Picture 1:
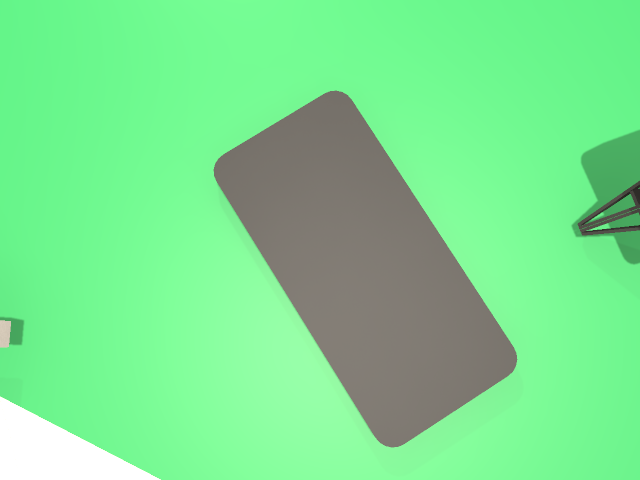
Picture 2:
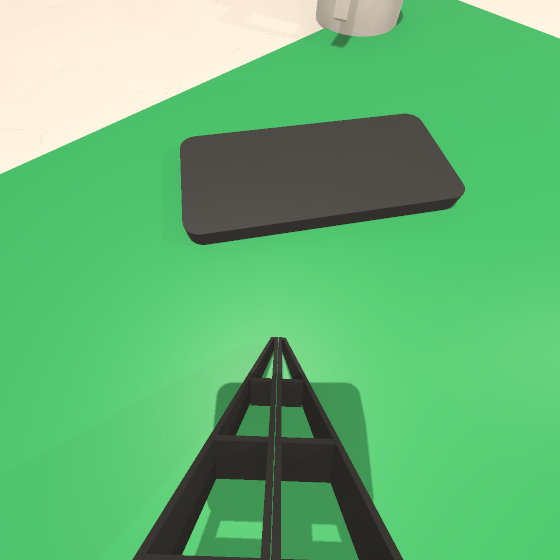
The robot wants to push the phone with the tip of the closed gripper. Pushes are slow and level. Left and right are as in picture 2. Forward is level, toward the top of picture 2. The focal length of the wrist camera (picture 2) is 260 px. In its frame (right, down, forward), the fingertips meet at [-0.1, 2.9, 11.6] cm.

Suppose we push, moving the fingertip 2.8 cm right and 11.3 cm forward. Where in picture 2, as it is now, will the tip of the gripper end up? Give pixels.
[322, 165]

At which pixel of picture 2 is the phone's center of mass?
[316, 171]

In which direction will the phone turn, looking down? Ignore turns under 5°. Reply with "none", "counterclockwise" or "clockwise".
none
